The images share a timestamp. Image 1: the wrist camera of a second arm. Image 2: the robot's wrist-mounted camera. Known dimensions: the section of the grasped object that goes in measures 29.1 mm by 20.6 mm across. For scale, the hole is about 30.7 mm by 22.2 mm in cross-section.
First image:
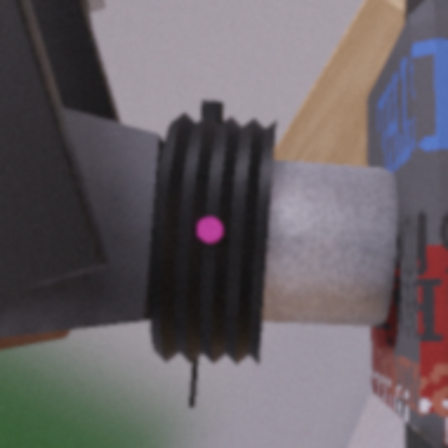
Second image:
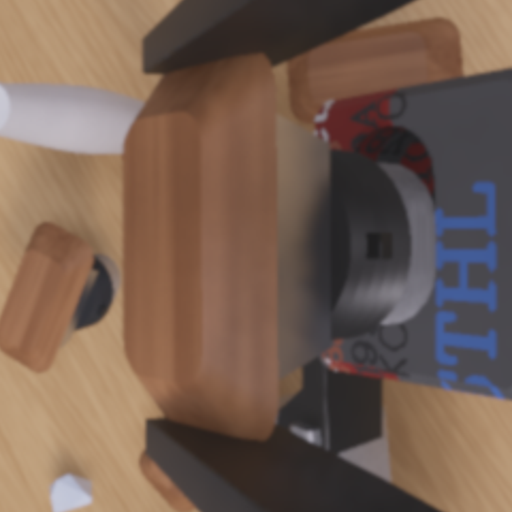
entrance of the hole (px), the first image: [384, 269]
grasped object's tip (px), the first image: [383, 249]
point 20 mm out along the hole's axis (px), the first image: [238, 272]
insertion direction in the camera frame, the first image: [0.98, -0.01, 0.21]
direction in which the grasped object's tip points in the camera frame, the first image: [0.98, 0.07, 0.20]
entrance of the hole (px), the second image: [384, 207]
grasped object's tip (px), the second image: [390, 243]
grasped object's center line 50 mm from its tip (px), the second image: [173, 247]
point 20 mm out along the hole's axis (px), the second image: [302, 206]
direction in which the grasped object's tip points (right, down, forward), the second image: [0.76, 0.00, 0.64]
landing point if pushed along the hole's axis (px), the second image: [394, 243]
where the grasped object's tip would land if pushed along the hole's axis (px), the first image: [390, 249]
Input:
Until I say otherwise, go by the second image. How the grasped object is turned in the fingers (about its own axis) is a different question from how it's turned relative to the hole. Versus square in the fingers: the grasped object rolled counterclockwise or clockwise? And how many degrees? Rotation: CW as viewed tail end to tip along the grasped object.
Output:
0.0 deg
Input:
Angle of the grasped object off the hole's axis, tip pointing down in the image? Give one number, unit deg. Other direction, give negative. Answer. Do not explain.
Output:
0.3
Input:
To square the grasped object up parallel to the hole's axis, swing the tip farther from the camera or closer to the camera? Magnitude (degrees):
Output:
closer, 4.6 deg
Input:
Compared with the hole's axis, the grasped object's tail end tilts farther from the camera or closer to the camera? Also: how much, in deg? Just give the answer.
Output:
closer, 4.6 deg
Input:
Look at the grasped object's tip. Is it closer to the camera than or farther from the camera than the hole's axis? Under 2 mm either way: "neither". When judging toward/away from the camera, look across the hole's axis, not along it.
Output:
closer
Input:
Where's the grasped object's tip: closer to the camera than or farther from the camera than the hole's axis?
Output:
closer
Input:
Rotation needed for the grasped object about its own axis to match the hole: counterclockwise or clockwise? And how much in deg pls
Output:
0.0 deg
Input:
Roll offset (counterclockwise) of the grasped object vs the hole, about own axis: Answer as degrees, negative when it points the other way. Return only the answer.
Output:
0.0
